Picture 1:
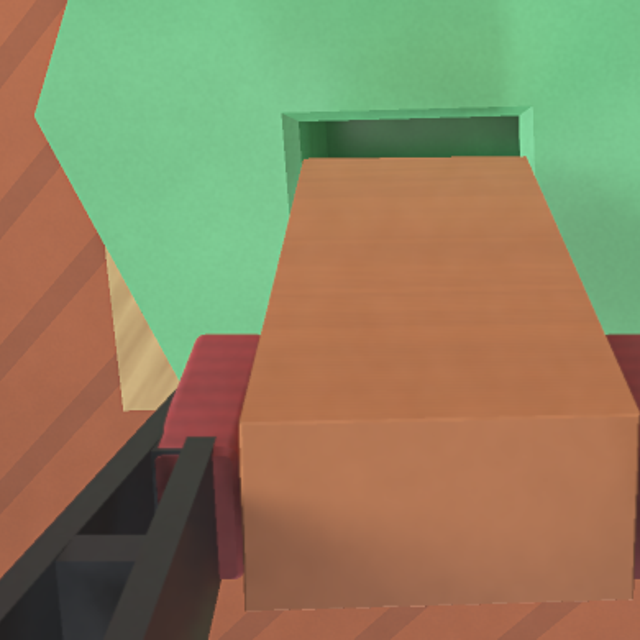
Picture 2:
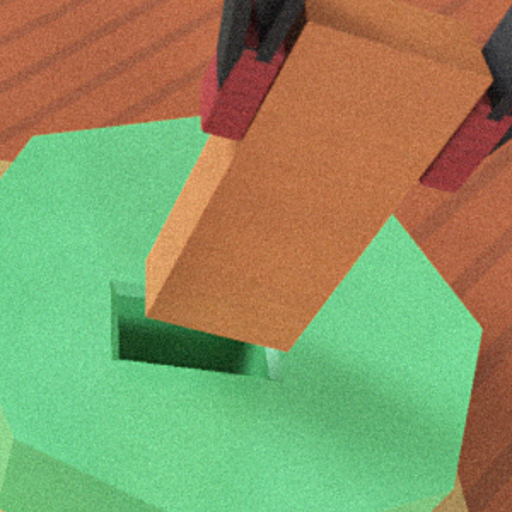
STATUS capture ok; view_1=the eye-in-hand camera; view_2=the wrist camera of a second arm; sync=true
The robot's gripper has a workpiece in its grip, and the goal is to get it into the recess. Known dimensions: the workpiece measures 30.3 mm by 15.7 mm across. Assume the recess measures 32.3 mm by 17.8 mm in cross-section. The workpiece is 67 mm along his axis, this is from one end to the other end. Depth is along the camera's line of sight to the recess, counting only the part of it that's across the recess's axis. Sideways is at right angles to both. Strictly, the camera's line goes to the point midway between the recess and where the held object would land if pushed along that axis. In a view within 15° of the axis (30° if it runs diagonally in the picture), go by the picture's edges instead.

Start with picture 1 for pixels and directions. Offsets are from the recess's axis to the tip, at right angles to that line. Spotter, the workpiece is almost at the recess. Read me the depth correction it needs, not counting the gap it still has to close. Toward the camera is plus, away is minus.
+0.6 mm

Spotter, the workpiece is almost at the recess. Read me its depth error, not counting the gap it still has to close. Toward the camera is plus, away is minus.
-0.6 mm

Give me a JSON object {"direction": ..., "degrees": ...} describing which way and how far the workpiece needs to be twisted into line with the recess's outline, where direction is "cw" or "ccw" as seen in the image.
{"direction": "ccw", "degrees": 3}

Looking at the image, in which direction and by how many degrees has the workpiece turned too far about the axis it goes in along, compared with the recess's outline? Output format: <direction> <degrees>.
clockwise 3

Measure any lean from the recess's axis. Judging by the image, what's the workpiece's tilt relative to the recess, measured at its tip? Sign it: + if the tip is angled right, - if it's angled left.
-6°

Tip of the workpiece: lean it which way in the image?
Right

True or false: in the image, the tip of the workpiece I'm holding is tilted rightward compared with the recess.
False

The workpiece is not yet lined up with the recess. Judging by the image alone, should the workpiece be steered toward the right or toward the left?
Toward the left

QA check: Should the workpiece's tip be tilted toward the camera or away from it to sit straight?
The tip should be tilted 3° toward the camera.

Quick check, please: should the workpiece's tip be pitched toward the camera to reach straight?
Yes

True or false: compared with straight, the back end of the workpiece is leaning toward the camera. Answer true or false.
true
